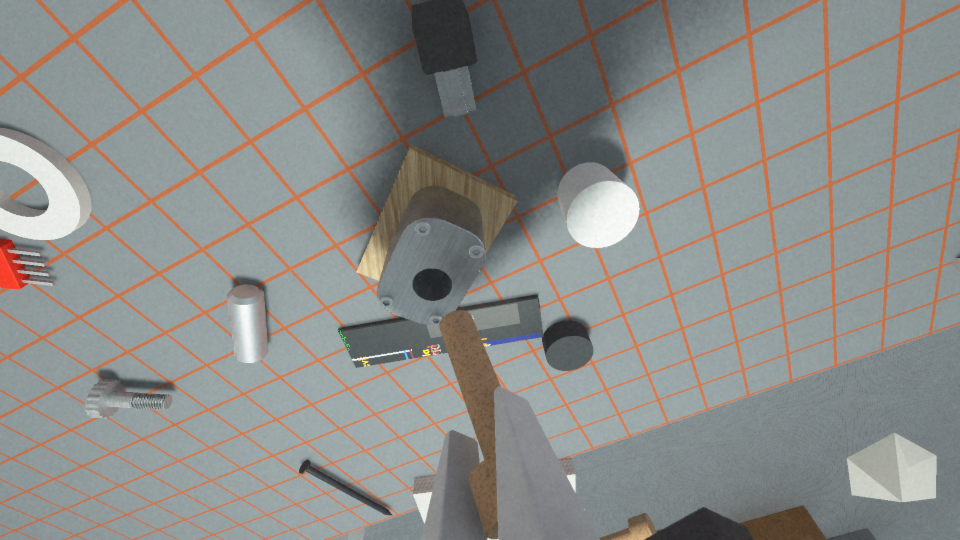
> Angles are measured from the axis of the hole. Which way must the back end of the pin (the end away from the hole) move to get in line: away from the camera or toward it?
Toward it
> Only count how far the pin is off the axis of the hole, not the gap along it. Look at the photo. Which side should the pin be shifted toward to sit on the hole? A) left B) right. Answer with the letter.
A
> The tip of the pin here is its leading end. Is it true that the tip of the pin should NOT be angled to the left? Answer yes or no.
yes
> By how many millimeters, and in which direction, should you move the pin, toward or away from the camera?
5.6 mm toward the camera
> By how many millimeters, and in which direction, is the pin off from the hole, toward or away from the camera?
5.6 mm away from the camera
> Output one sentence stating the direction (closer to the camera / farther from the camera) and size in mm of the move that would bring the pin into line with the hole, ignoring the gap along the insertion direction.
Move it 5.6 mm closer to the camera.
